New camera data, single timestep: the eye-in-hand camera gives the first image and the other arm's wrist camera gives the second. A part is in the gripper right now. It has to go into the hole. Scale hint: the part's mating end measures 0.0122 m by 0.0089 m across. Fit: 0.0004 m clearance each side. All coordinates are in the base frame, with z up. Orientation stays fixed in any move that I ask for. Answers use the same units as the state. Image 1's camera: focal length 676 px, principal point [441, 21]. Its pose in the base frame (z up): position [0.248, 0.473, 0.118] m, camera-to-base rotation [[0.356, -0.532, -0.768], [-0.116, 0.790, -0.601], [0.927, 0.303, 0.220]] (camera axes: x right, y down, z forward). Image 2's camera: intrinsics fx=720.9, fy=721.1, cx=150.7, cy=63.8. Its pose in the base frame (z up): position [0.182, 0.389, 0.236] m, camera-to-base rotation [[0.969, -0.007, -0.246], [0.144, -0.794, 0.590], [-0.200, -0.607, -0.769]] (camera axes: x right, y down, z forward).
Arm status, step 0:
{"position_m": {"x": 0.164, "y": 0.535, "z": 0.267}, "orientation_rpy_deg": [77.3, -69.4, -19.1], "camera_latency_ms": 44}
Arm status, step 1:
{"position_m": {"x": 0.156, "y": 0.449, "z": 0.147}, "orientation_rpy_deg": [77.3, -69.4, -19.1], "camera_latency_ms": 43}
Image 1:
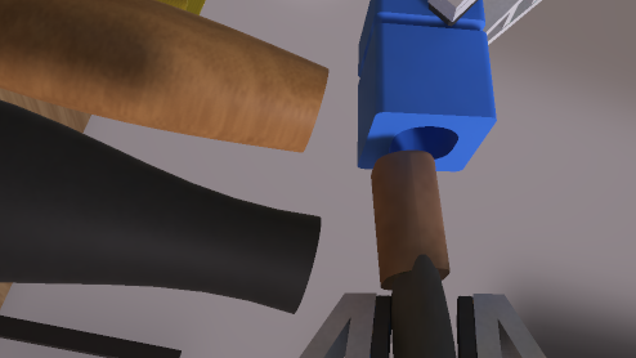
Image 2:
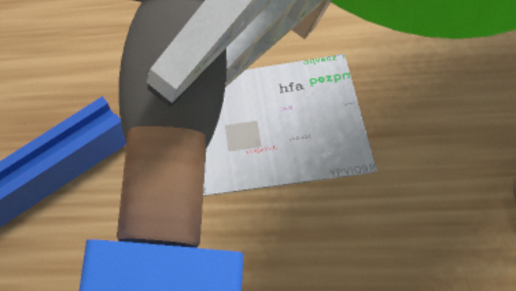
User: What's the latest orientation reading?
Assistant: [77.3, -69.4, -19.1]

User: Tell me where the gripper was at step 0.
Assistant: {"x": 0.164, "y": 0.535, "z": 0.267}

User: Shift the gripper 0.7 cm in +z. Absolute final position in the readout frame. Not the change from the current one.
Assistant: {"x": 0.156, "y": 0.449, "z": 0.154}
